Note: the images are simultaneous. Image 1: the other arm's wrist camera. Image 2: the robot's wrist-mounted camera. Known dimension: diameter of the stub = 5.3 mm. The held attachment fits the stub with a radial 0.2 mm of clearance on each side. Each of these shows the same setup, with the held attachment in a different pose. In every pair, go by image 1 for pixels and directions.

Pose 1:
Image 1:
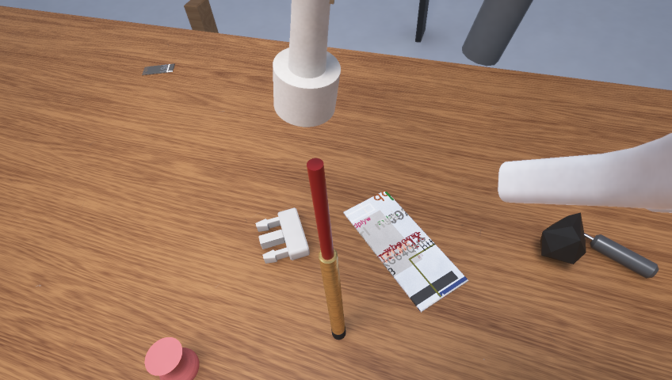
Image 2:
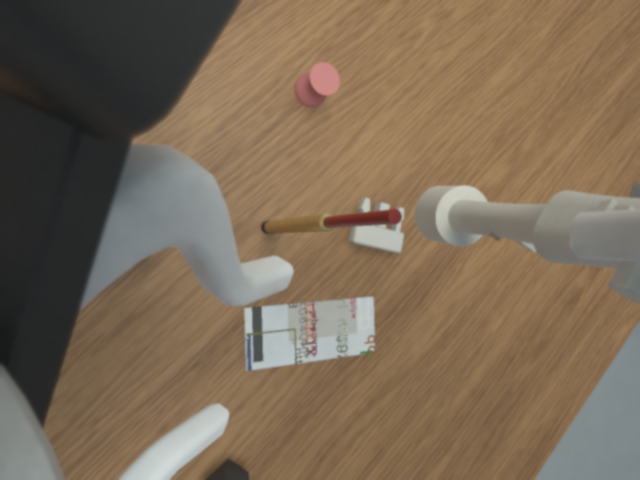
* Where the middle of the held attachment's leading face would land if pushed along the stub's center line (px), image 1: (312, 160)

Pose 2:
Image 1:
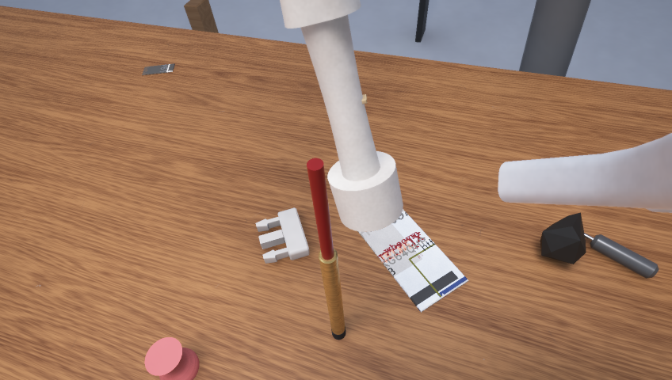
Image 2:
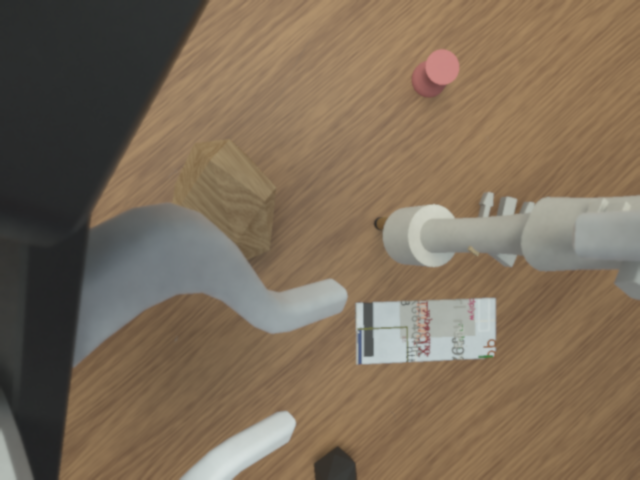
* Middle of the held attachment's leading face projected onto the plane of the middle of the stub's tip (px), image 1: (370, 223)

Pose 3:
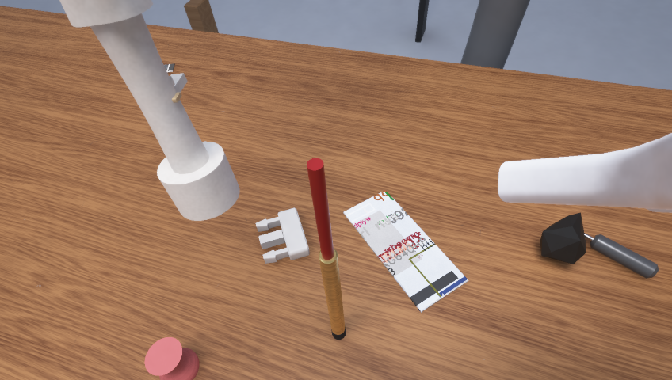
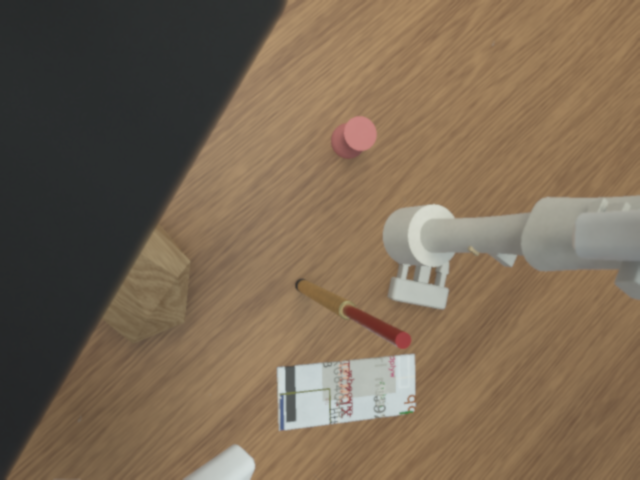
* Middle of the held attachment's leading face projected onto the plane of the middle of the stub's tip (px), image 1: (218, 214)

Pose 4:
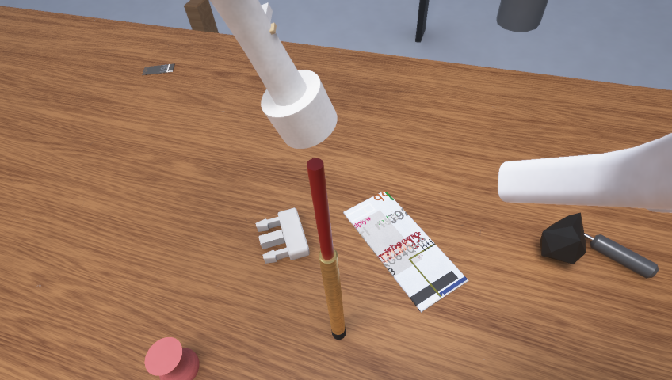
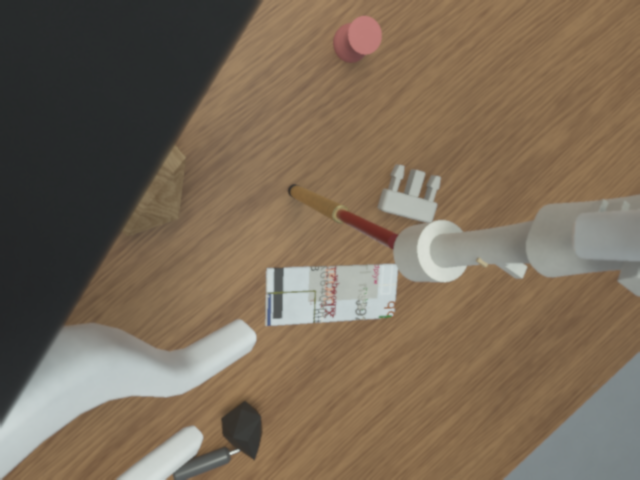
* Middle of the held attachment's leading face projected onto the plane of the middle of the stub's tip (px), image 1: (315, 164)
